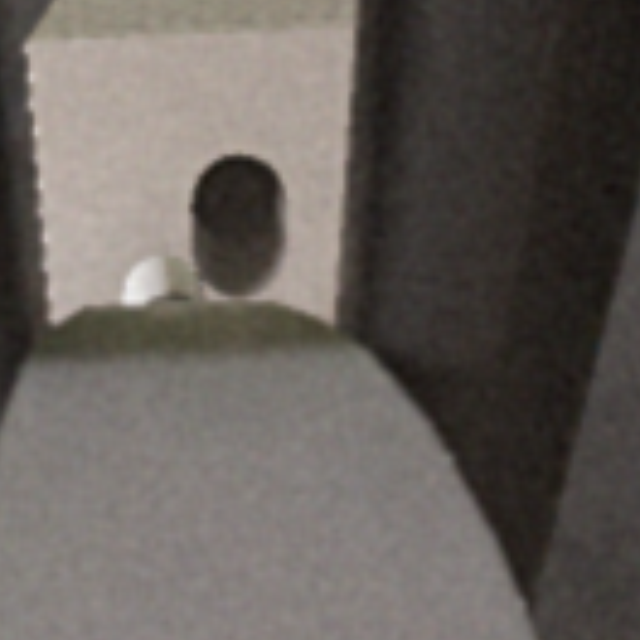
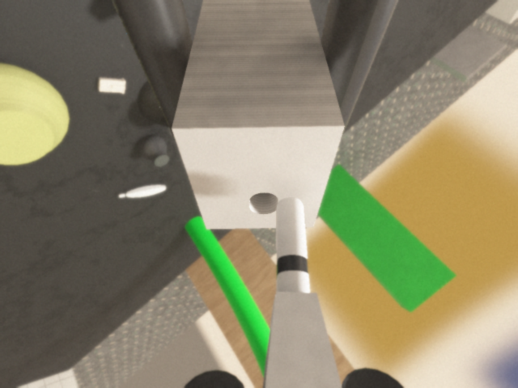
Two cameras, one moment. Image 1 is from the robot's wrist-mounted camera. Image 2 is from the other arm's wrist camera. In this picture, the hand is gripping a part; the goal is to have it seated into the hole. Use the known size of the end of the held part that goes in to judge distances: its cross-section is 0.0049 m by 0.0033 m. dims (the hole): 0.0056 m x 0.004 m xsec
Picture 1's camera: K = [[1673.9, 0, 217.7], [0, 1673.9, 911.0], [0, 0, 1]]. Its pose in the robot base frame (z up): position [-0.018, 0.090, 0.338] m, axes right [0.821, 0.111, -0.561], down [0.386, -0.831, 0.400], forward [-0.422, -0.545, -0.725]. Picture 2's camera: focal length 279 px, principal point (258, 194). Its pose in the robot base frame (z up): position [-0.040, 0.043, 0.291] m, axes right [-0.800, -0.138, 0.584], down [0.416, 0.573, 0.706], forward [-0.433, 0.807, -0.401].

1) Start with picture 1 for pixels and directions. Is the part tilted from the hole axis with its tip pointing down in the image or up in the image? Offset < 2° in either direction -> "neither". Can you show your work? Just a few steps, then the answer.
Tip at (165, 316)
30 mm back along its center line: (200, 587)
If it were straight, that would be at (156, 611)
The difference has a component of 22.9 px up in the image
At about 36.67 px/mm, that's 22.9 / 36.67 = 0.6 mm
Its tail end leans asin(0.6 / 30) = 1° that way, so its tip points down in the image
=> neither

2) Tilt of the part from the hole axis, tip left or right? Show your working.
Tip at (165, 316)
30 mm back along its center line: (200, 587)
If it were straight, that would be at (156, 611)
The difference has a component of 44.6 px right
At about 39.1 px/mm, that's 44.6 / 39.1 = 1.1 mm
Its tail end leans asin(1.1 / 30) = 2° that way, so its tip points left
=> Left

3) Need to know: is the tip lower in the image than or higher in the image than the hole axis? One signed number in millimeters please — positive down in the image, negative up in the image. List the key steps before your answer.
Tip at (165, 316), hole at (239, 227)
Gap along the axis ≈ 2.3 mm
Pushed straight in, it lands at (166, 302)
Its miss has a component of 74.3 px down in the image
Scale that way ≈ 25.36 px/mm
Offset = 74.3 / 25.36 = 2.9 mm
=> +2.9

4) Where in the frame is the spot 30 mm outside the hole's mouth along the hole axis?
(273, 469)

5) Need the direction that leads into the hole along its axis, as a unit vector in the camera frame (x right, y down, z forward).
[-0.02, -0.55, 0.84]

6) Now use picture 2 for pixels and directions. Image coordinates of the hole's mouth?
(263, 204)

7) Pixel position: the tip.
(289, 206)

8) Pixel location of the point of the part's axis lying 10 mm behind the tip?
(292, 286)

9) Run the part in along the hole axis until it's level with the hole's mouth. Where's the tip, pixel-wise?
(287, 192)

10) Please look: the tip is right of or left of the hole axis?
Right

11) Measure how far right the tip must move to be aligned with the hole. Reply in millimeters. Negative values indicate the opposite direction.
-3.4
